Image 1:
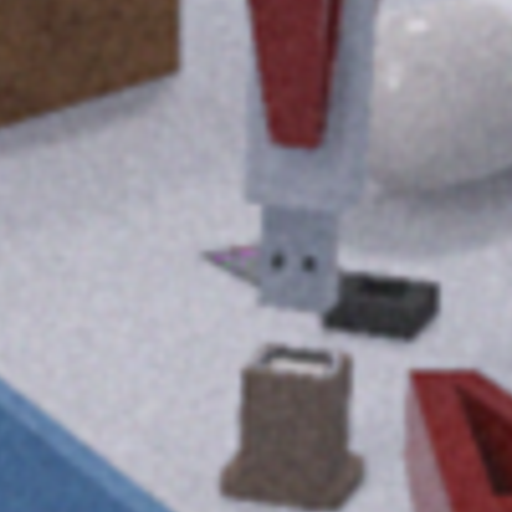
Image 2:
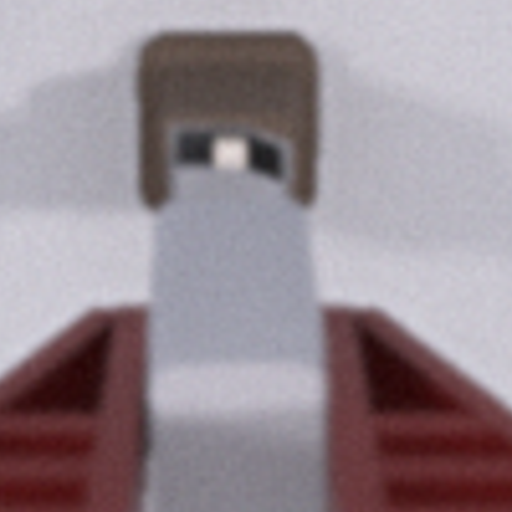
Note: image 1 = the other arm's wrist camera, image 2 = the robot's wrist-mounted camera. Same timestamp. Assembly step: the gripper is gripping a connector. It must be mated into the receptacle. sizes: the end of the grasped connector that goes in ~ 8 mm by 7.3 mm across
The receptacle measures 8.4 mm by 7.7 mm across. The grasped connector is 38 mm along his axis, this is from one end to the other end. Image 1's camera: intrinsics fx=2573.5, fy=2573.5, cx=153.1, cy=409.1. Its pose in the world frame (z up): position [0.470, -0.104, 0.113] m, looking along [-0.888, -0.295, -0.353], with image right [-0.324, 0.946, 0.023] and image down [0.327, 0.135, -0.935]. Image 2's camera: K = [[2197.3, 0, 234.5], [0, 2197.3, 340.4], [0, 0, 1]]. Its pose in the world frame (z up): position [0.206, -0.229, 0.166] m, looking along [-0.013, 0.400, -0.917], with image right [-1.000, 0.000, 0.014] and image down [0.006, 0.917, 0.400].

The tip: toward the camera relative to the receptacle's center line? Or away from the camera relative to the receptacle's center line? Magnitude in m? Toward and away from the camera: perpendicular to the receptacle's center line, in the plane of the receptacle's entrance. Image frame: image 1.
Toward, 0.0001 m
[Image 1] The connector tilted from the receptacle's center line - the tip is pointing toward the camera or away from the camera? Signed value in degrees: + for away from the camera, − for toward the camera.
0
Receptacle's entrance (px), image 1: [298, 359]
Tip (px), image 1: [300, 301]
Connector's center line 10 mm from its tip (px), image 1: [304, 216]
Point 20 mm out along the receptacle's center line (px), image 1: [305, 189]
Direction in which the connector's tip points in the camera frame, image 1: [-0.02, 0.94, 0.35]
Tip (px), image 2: [229, 220]
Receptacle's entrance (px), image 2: [230, 186]
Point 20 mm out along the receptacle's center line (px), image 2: [234, 291]
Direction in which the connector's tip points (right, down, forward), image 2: [-0.01, -0.40, 0.92]
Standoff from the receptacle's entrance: 0.0070 m
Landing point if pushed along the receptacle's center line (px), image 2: [228, 186]
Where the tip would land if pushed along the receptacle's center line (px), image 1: [297, 360]
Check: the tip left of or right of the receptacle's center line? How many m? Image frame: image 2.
Left, 0.0001 m
